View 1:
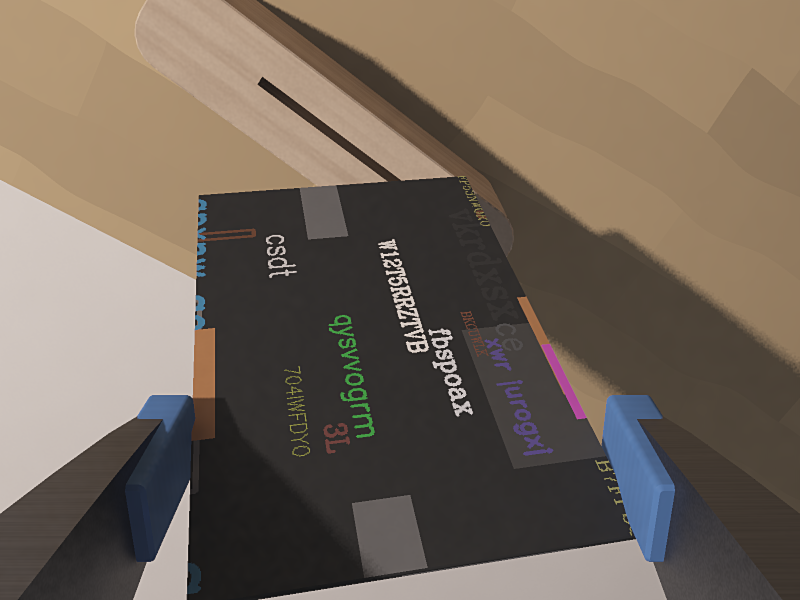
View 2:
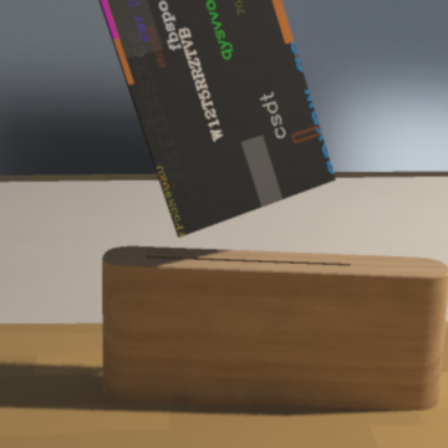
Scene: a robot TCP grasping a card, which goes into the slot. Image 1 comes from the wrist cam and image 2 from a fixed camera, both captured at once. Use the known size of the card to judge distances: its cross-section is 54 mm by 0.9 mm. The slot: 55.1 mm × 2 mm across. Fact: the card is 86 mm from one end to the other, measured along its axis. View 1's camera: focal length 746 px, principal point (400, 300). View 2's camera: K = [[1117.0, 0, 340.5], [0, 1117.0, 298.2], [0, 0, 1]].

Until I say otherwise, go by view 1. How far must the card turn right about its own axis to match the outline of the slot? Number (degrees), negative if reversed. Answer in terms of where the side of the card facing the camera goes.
37

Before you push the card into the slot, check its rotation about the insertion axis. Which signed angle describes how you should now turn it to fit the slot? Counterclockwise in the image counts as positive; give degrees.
-37°

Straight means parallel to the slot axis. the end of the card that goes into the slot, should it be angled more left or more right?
right

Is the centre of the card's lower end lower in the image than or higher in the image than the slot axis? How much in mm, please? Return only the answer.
Lower, 3 mm

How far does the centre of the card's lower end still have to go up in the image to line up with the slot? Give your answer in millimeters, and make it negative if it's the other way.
3

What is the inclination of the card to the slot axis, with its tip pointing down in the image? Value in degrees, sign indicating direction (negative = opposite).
-18

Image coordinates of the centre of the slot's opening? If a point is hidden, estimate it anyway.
(366, 159)

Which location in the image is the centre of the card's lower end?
(336, 186)

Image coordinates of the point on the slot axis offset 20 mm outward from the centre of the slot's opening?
(361, 179)

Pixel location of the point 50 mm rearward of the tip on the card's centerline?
(376, 356)

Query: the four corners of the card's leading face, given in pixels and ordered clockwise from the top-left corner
(206, 194), (458, 175), (458, 179), (206, 197)

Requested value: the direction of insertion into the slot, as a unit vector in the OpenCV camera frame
[0.00, -0.37, 0.93]

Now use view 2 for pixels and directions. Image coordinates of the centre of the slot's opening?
(249, 260)

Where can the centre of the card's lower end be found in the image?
(261, 207)

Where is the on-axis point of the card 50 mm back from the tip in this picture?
(203, 25)

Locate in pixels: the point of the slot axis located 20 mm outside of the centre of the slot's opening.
(251, 187)

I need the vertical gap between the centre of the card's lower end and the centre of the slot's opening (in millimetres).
14 mm

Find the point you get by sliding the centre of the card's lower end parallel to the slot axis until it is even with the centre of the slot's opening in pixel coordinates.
(259, 255)

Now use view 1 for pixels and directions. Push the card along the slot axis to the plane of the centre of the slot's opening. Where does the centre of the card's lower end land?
(340, 172)
